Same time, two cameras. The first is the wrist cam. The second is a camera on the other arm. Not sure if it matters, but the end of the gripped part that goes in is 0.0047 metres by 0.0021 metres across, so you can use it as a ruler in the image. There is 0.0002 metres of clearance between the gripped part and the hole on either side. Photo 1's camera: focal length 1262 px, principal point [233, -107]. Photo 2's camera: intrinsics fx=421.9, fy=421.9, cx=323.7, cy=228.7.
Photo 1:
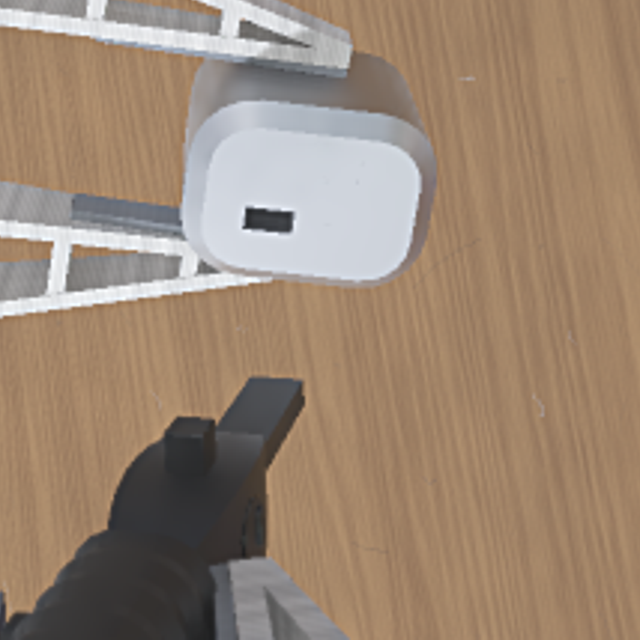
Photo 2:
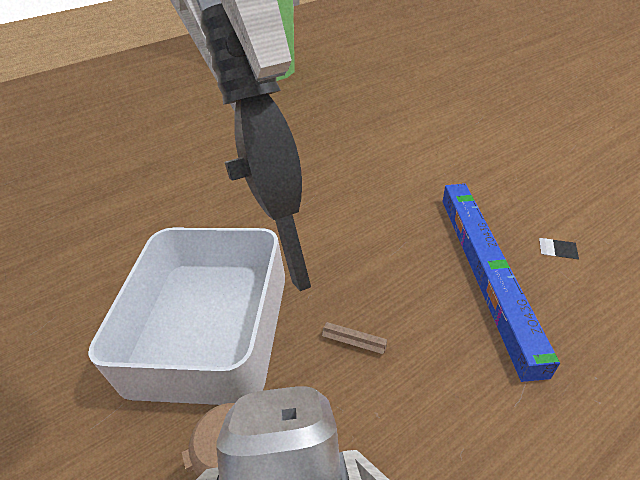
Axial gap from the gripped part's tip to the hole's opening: 21.6 mm
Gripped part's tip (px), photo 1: [278, 389]
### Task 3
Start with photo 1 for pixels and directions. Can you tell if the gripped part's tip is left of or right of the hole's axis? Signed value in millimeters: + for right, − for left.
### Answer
-0.4
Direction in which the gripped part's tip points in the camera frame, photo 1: [0.29, -0.02, 0.96]
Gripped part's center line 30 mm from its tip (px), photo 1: [156, 581]
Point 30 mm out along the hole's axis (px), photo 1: [285, 410]
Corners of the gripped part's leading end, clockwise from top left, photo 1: [251, 375], [304, 378], [305, 403], [252, 400]
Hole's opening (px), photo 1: [268, 220]
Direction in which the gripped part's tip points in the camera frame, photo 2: [0.22, 0.93, 0.29]
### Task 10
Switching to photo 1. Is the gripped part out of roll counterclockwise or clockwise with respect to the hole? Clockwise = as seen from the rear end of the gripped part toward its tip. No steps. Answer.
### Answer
Counterclockwise
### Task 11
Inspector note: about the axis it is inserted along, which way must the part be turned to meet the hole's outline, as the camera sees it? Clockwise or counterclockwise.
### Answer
clockwise
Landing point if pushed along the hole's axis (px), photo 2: [313, 409]
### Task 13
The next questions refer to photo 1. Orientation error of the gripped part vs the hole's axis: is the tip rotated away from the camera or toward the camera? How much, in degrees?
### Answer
Away, 14.0 deg
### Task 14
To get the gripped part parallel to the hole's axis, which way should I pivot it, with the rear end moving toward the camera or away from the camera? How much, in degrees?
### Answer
Away, 14.0 deg
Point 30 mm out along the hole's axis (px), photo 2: [273, 239]
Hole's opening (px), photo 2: [288, 414]
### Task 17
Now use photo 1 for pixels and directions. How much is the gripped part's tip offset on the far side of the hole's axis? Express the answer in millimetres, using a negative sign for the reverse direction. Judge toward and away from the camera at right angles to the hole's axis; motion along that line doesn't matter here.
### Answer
4.2
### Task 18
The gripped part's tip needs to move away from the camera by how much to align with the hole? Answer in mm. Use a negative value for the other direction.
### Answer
-4.2
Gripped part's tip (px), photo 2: [301, 285]
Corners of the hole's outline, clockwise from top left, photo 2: [281, 409], [295, 407], [296, 418], [281, 420]
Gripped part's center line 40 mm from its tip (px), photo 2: [237, 44]
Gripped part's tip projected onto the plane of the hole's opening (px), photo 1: [267, 257]
